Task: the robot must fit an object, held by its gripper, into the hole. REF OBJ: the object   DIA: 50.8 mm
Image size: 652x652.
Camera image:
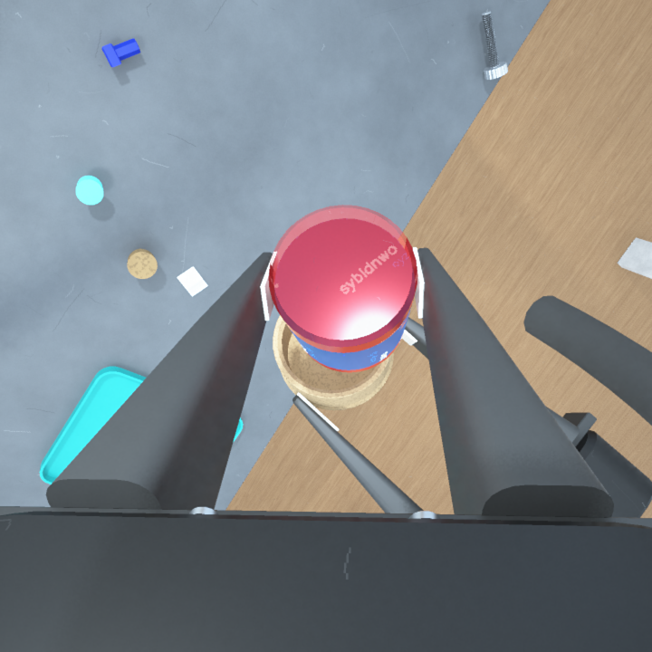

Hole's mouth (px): (332, 338)
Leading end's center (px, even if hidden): (349, 318)
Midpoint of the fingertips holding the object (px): (345, 265)
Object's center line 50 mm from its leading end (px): (344, 285)
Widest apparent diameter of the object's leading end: 101 px
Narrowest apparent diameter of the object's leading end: 98 px
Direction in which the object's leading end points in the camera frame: [0.09, 0.23, 0.97]
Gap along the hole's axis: 31.2 mm
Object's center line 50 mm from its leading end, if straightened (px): (343, 271)
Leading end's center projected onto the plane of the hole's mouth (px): (352, 339)
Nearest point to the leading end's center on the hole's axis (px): (327, 317)

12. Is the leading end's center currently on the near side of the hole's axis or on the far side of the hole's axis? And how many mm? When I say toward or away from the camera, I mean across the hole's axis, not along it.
Near side, 2.3 mm

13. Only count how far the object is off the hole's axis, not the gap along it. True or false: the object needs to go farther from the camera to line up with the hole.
True

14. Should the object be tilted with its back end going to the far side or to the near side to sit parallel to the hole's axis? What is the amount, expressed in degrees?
Far side, 6°

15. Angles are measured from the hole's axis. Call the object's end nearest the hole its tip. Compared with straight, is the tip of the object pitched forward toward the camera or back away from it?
The tip is pitched back away from the camera.
